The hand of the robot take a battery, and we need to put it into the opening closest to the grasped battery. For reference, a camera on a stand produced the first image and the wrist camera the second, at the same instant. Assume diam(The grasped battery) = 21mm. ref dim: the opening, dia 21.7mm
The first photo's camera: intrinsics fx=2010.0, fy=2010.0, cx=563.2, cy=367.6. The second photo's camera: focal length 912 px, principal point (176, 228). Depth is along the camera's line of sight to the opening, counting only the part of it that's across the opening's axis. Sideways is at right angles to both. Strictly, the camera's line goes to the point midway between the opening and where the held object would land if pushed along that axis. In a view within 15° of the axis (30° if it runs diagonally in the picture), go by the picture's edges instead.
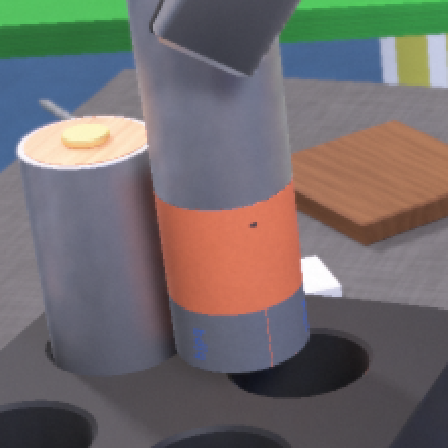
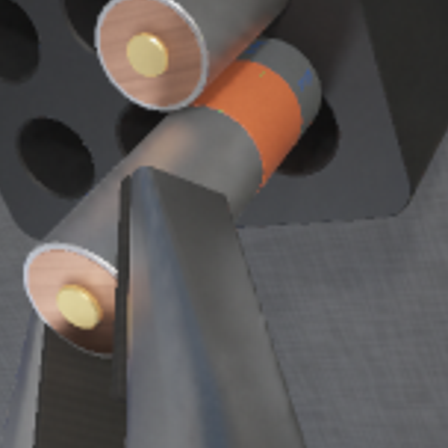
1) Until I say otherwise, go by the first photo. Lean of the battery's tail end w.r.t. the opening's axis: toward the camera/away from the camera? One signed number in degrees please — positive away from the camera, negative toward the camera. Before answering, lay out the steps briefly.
If it were straight, the battery would be seen about 63° from end-on
It's seen about 61° from end-on
Its tail end leans 63 - 61 = 2° toward the camera, so its leading end points away from the camera
Answer: -2

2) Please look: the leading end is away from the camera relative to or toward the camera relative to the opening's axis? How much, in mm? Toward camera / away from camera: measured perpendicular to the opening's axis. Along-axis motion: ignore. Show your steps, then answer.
The first photo: leading end at (243, 341), opening at (299, 361)
The second photo: leading end at (271, 86), opening at (285, 127)
Let g be the gap along the axis, d the offset away from the first photo's camera, and s the offset to the right in the first photo
s ≈ -8.4 mm
In the first photo it looks 4.2 mm out along the axis: 0.88 g + 0.47 d + 0.01 s = 4.2
In the second photo it looks -4.6 mm out along the axis: 0.58 g - 0.8 d + 0.17 s = -4.6
Solving: g = 2.0 mm, d = 5.4 mm
Answer: 5.4 mm away

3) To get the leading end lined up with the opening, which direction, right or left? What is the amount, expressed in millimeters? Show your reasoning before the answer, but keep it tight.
Leading end at (243, 341), opening at (299, 361)
Gap along the axis ≈ 2.0 mm
Pushed straight in, it lands at (244, 351)
Its miss has a component of 53.8 px left
Scale that way ≈ 6.38 px/mm
Offset = 53.8 / 6.38 = 8.4 mm
Answer: 8.4 mm right
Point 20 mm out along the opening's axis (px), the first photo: (287, 246)
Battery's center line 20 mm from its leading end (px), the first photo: (229, 227)
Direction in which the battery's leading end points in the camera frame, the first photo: [0.03, 0.86, 0.51]
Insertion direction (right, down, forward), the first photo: [0.03, 0.88, 0.48]
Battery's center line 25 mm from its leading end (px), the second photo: (216, 149)
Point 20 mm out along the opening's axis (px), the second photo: (246, 176)
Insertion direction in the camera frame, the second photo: [0.45, -0.54, 0.71]
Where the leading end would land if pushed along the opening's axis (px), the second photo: (275, 82)

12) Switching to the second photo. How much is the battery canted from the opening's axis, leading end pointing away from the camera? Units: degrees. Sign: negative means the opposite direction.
-2
